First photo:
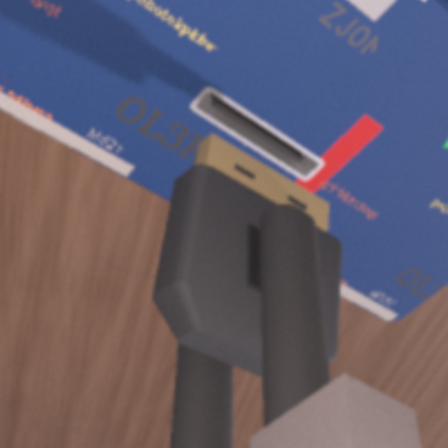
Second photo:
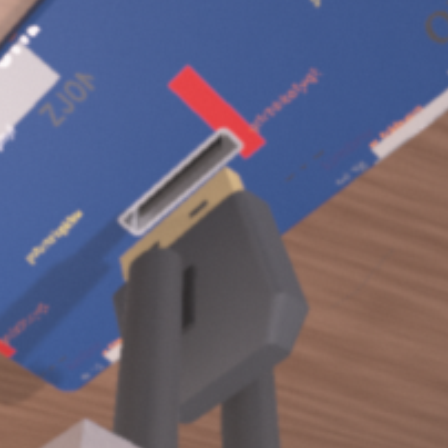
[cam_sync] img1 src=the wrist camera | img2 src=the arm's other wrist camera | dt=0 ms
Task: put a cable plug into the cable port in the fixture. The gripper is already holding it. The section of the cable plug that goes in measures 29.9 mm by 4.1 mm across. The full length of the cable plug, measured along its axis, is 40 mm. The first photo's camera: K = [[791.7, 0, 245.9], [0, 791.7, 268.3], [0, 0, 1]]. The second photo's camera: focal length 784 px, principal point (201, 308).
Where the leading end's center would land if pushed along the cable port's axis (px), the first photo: (260, 135)
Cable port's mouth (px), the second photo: (178, 184)
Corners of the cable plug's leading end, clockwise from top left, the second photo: (119, 257), (224, 165), (238, 174), (134, 264)
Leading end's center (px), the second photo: (176, 217)
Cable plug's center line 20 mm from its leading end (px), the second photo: (199, 294)
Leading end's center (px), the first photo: (266, 173)
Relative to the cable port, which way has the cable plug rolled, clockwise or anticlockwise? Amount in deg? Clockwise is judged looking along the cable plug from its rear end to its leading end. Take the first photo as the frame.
0.9° anticlockwise
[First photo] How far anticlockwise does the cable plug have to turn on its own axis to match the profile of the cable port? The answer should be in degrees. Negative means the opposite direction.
-0.9
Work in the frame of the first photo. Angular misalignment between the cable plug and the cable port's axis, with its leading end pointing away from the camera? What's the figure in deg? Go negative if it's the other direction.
-12.5
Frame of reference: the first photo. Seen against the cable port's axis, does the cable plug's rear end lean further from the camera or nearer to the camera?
Further
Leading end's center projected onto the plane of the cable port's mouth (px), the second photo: (178, 184)
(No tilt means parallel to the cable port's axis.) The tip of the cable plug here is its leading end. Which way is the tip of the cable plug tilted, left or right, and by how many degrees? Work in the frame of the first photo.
Right, 13.2 degrees
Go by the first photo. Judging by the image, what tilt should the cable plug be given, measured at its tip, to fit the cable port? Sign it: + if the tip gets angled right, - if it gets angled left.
-13.2°
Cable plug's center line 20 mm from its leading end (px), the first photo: (256, 260)
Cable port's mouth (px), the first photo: (259, 136)
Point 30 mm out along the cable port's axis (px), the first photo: (276, 233)
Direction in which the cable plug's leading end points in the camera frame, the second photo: [-0.23, -0.78, 0.59]
